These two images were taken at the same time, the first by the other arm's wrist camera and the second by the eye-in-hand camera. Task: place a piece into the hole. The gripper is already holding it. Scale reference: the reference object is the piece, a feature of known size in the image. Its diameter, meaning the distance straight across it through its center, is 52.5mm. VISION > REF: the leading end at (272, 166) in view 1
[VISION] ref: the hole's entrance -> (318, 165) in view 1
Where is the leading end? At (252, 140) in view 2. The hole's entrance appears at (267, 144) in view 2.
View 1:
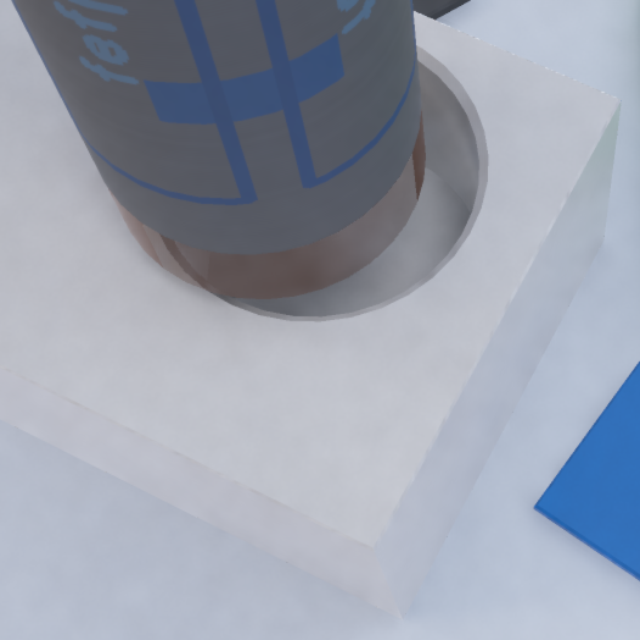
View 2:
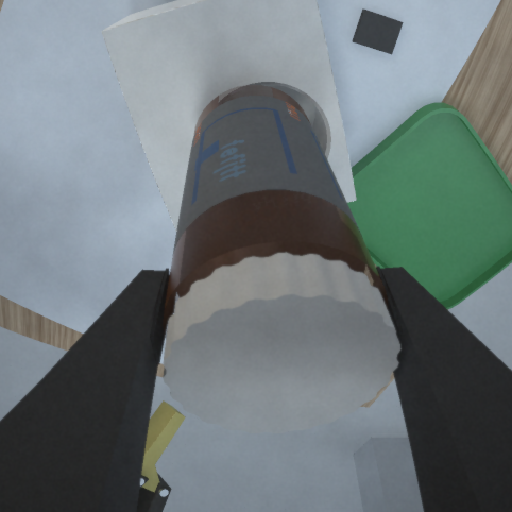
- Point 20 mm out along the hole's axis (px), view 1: (300, 99)
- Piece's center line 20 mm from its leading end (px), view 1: (252, 96)
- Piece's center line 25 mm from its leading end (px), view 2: (256, 165)
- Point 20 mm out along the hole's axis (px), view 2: (269, 164)
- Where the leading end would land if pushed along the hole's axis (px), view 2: (252, 136)
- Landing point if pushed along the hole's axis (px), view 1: (276, 177)
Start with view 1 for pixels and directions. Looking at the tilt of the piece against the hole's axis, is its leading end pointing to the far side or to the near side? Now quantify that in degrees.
1 deg to the near side
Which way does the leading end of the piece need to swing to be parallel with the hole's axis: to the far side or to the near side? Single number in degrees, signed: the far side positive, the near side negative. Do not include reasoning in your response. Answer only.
1
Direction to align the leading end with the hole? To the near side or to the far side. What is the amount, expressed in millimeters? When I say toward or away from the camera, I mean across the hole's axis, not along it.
0.1 mm to the far side
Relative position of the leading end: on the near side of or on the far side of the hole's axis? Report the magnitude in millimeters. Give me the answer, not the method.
0.1 mm to the near side
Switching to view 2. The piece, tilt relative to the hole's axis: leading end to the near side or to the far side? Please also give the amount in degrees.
0 deg
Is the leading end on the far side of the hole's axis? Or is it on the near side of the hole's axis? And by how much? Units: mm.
4.3 mm to the near side
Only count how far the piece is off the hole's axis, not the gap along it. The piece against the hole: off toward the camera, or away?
toward the camera
